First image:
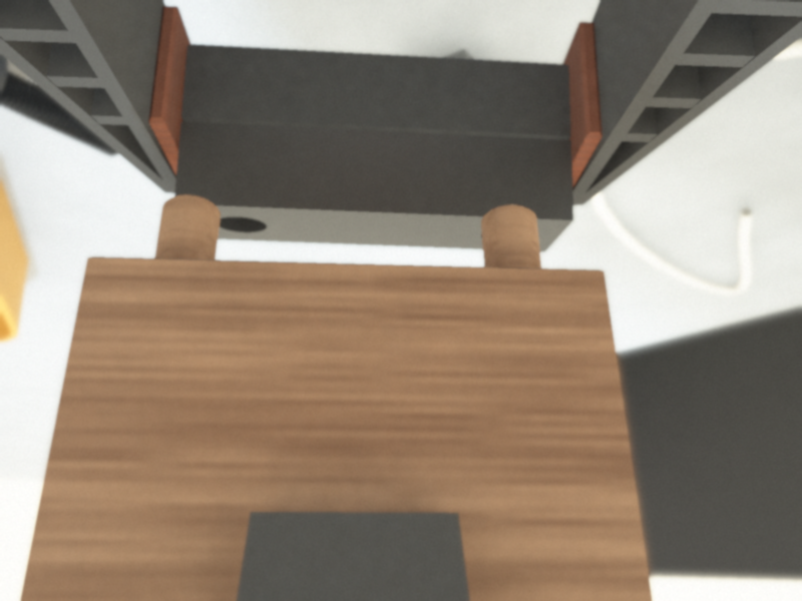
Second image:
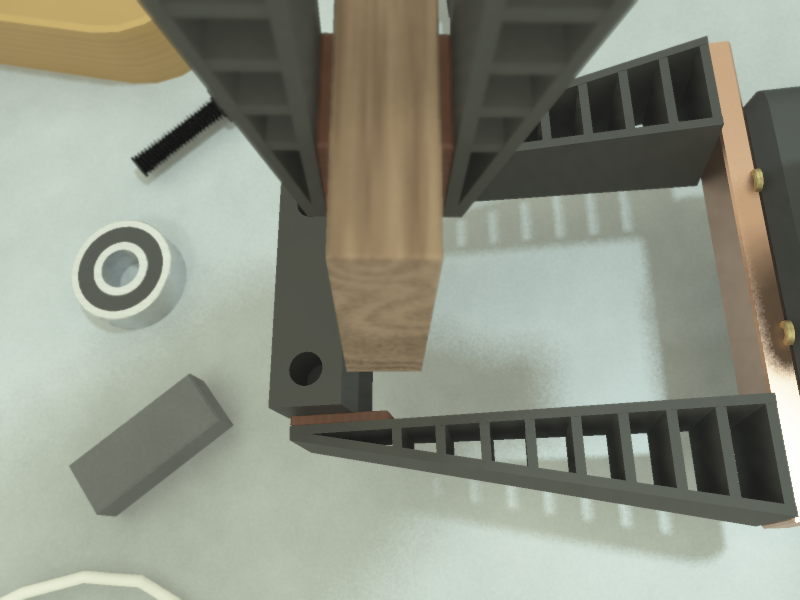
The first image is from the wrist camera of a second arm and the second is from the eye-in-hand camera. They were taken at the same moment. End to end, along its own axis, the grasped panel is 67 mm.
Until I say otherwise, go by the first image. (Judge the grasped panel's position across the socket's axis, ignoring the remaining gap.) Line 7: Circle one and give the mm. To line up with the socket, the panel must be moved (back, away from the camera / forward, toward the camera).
Back, away from the camera, 17.8 mm
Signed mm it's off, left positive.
3.1 mm
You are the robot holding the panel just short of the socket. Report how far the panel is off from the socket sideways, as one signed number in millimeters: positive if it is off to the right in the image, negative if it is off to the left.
-3.1 mm
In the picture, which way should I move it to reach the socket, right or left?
right
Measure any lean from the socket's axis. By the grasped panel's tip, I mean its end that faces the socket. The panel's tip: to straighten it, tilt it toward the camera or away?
Toward, by 15°.
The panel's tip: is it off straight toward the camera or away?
Away, by 15°.
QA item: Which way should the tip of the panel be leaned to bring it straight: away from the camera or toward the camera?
The tip should be leaned 15° toward the camera.
